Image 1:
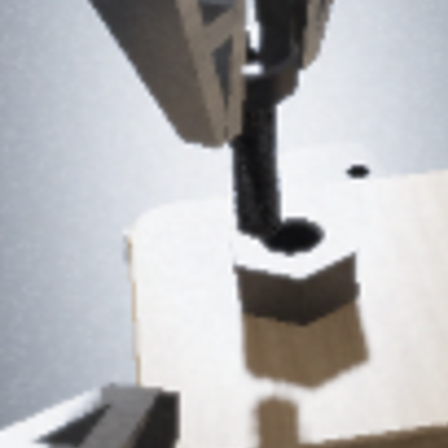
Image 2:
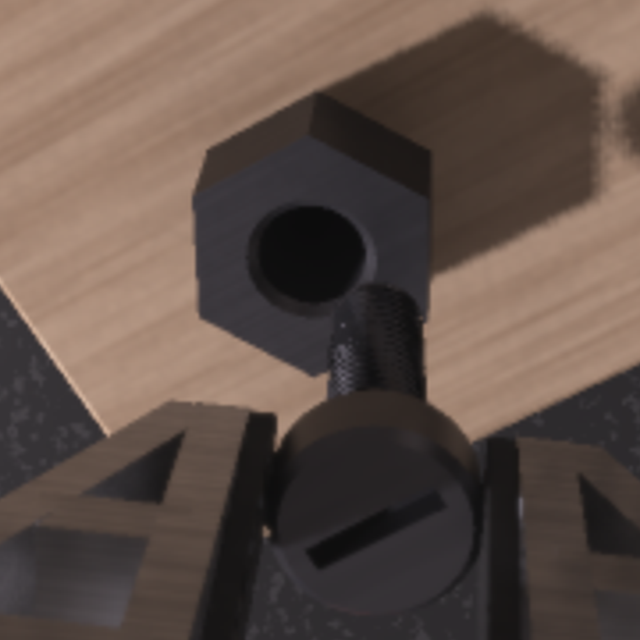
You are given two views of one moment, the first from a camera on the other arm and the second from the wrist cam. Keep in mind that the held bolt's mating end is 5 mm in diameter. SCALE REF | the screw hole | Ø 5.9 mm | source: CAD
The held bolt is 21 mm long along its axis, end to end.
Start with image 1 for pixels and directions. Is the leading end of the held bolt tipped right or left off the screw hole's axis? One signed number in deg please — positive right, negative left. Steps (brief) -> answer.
Leading end at (258, 225)
20 mm back along its center line: (247, 57)
If it were straight, that would be at (242, 51)
The difference has a component of 4.2 px right
At about 10.75 px/mm, that's 4.2 / 10.75 = 0.4 mm
Its tail end leans asin(0.4 / 20) = 1° that way, so its leading end points left
Final answer: -1
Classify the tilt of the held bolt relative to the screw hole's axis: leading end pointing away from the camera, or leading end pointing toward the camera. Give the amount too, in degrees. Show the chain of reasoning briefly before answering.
If it were straight, the held bolt would be seen about 55° from end-on
It's seen about 52° from end-on
Its tail end leans 55 - 52 = 3° toward the camera, so its leading end points away from the camera
Final answer: 3 deg away
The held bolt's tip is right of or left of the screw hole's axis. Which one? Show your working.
Leading end at (258, 225), screw hole at (292, 236)
Gap along the axis ≈ 3.5 mm
Pushed straight in, it lands at (261, 252)
Its miss has a component of 32.3 px left
Scale that way ≈ 9.6 px/mm
Offset = 32.3 / 9.6 = 3.4 mm
Final answer: Left
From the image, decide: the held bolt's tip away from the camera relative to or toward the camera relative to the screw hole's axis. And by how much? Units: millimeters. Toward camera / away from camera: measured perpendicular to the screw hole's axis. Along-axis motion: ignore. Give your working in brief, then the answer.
Image 1: leading end at (258, 225), screw hole at (292, 236)
Image 2: leading end at (377, 322), screw hole at (311, 259)
Let g be the gap along the axis, d the offset away from image 1's camera, and s the offset to the right in image 1
s ≈ -3.4 mm
In image 1 it looks 1.4 mm out along the axis: 0.82 g + 0.58 d + 0.01 s = 1.4
In image 2 it looks 4.0 mm across the axis (right is positive): -0.8 d - 0.6 s = 4.0
Solving: g = 3.5 mm, d = -2.4 mm
Final answer: 2.4 mm toward
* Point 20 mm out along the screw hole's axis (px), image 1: (279, 69)
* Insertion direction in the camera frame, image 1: [0.04, 0.82, 0.58]
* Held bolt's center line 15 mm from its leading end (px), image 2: (375, 460)
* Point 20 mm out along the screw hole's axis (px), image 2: (275, 451)
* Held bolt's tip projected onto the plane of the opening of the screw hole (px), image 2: (380, 292)
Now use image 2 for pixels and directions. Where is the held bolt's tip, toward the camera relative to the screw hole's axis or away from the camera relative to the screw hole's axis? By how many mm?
1.4 mm away
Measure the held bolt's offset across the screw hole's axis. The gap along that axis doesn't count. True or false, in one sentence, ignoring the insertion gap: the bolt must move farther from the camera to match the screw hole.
False, it must not move farther from the camera.
